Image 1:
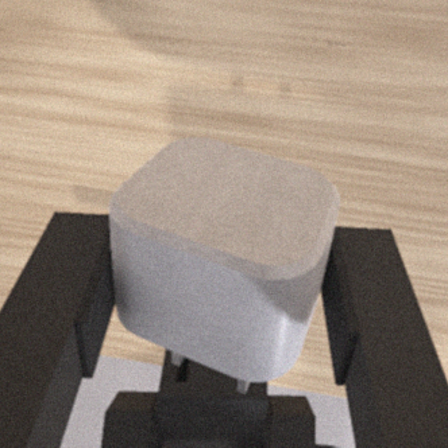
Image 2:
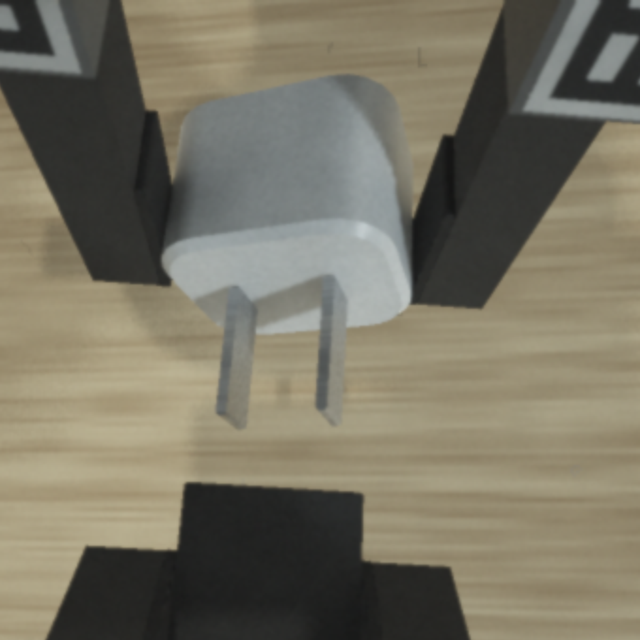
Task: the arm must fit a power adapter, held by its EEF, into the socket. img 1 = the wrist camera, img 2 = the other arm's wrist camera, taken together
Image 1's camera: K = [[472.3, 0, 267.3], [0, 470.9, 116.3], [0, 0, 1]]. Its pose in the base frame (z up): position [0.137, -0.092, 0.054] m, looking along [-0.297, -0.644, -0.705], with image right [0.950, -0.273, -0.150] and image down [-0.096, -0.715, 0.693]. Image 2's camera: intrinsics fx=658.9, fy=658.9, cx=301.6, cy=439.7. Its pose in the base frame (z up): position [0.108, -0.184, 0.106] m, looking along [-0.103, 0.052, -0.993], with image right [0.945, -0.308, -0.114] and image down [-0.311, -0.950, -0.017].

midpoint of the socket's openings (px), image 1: (215, 365)
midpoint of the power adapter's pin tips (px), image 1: (215, 364)
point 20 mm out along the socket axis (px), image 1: (219, 297)
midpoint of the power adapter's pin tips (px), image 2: (278, 420)
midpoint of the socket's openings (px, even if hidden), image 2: (273, 497)
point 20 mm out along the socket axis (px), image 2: (283, 352)
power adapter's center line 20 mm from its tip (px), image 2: (290, 276)
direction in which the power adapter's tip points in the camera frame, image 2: [-0.07, 0.95, -0.29]
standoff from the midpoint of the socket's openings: 8.5 mm
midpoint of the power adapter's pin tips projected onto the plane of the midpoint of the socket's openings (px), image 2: (274, 488)
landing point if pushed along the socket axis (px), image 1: (213, 391)
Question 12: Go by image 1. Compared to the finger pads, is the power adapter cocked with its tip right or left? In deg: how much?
left, 1°
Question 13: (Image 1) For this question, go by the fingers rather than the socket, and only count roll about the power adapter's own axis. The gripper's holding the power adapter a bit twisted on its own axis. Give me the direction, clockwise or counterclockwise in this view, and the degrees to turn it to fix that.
Counterclockwise, 21°
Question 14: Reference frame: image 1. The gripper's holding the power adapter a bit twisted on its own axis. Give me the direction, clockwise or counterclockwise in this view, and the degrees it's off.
Clockwise, 21°
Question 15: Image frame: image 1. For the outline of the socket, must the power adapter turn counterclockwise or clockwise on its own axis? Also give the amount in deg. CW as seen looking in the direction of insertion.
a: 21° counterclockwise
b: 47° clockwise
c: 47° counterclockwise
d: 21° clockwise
a
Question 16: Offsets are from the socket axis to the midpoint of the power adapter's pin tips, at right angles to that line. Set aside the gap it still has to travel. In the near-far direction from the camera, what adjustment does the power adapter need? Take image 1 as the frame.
Move it farther from the camera.
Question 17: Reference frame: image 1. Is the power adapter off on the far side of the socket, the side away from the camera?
No
